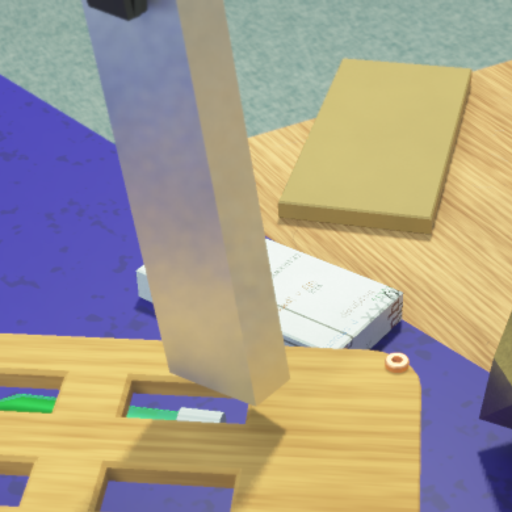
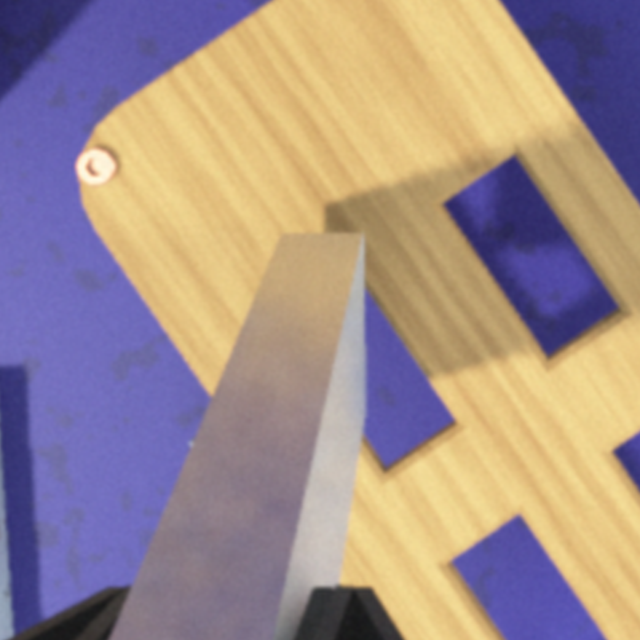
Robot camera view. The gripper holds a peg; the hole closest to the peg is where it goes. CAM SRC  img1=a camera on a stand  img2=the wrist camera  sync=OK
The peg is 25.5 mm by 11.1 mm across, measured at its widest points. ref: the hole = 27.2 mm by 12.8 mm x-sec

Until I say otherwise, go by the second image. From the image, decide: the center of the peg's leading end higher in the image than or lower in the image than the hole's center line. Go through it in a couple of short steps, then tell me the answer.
Tip at (323, 323), hole at (366, 371)
Gap along the axis ≈ 7.2 mm
Pushed straight in, it lands at (329, 314)
Its miss has a component of 57.0 px up in the image
Scale that way ≈ 7.04 px/mm
Offset = 57.0 / 7.04 = 8.1 mm
Final answer: Higher
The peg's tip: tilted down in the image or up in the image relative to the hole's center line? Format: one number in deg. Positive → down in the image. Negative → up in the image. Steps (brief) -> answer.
Tip at (323, 323)
50 mm back along its center line: (283, 476)
If it were straight, that would be at (273, 405)
The difference has a component of 73.3 px down in the image
At about 9.52 px/mm, that's 73.3 / 9.52 = 7.7 mm
Its rear end leans asin(7.7 / 50) = 9° that way, so its tip points up in the image
Final answer: -9
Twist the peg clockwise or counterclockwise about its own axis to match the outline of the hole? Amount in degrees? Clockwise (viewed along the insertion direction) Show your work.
Across its tip, its midline runs from (283, 323) to (364, 323)
Matched to the hole, that would run from (290, 345) to (357, 301)
So it's rolled about 34° clockwise
Final answer: 34 degrees counterclockwise
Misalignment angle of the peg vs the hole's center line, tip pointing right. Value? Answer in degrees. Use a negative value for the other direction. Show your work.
Tip at (323, 323)
50 mm back along its center line: (283, 476)
If it were straight, that would be at (273, 405)
The difference has a component of 8.8 px right
At about 9.56 px/mm, that's 8.8 / 9.56 = 0.9 mm
Its rear end leans asin(0.9 / 50) = 1° that way, so its tip points left
Final answer: -1
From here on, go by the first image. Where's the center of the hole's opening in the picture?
(186, 398)
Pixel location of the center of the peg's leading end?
(228, 375)
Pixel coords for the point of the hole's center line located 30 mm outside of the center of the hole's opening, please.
(177, 287)
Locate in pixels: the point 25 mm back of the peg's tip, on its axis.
(208, 276)
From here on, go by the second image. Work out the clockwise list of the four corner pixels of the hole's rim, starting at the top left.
(275, 318), (349, 267), (458, 424), (383, 475)
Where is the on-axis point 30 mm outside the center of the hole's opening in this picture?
(348, 421)
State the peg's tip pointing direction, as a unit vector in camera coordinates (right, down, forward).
[-0.03, -0.17, 0.99]
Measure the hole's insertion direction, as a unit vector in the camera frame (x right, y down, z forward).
[-0.01, -0.01, 1.00]
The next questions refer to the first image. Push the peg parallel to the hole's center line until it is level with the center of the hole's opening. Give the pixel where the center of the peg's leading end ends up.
(230, 401)
